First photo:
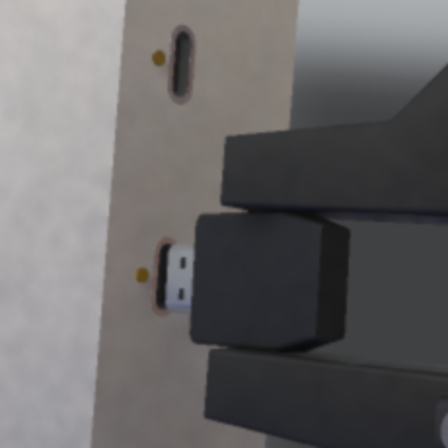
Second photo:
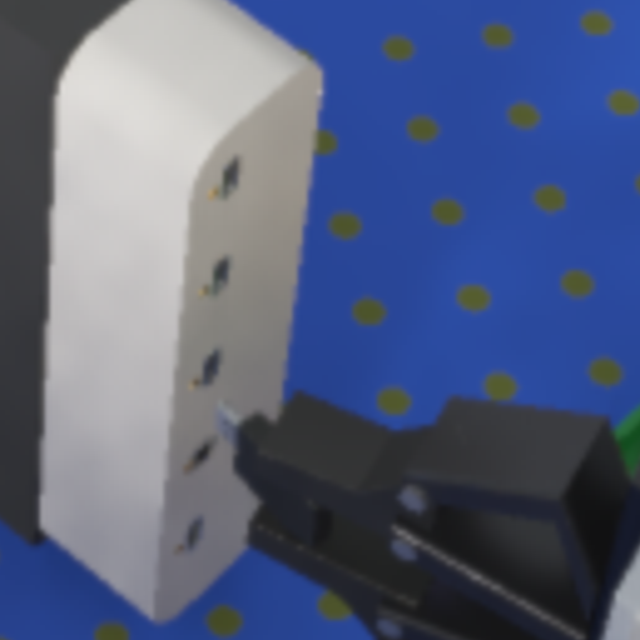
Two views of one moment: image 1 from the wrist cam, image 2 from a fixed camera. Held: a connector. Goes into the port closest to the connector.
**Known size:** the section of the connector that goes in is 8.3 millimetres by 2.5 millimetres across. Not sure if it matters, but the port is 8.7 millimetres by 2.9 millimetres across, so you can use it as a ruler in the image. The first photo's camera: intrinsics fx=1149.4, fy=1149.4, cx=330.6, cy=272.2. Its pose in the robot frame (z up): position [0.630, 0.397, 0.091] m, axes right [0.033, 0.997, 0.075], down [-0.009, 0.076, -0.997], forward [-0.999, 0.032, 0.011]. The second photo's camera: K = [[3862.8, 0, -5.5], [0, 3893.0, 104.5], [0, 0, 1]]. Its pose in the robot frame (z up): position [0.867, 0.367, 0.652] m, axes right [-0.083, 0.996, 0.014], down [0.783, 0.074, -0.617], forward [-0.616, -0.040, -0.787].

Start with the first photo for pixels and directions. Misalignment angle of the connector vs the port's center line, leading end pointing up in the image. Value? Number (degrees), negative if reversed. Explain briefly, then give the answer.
Leading end at [174, 278]
20 mm back along its center line: [281, 281]
If it were straight, that would be at [304, 288]
The difference has a component of 5.6 px up in the image
At about 9.17 px/mm, that's 5.6 / 9.17 = 0.6 mm
Its tail end leans asin(0.6 / 20) = 2° that way, so its leading end points down in the image
Answer: -2

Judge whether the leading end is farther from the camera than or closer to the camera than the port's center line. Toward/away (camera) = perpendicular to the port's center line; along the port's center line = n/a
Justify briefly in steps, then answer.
The first photo: leading end at [174, 278], port at [165, 276]
The second photo: leading end at [221, 413], port at [211, 367]
Let g be the gap along the axis, d the offset away from the first photo's camera, and s the offset downward in the first photo
s ≈ 0.1 mm
In the first photo it looks 1.1 mm out along the axis: 0.7 g + 0.71 d = 1.1
In the second photo it looks 5.3 mm across the axis (down is positive): -0.87 d + 0.49 s = 5.3
Solving: g = 7.7 mm, d = -6.0 mm
Answer: Closer

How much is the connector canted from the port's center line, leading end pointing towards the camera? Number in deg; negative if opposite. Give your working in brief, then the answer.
Leading end at [174, 278]
20 mm back along its center line: [281, 281]
If it were straight, that would be at [304, 288]
The difference has a component of 20.7 px closer to the camera
At about 5.75 px/mm, that's 20.7 / 5.75 = 3.6 mm
Its tail end leans asin(3.6 / 20) = 10° that way, so its leading end points farther from the camera
Answer: -10
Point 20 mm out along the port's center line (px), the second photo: [297, 434]
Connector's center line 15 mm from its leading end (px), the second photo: [275, 471]
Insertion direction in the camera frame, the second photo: [-0.72, -0.55, 0.42]
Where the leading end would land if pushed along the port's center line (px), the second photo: [188, 388]
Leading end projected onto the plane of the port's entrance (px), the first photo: [130, 275]

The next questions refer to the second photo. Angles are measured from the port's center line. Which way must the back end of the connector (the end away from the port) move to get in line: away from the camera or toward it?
Away from the camera

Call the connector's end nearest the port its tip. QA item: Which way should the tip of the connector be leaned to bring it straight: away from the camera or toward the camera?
The tip should be leaned 7° toward the camera.
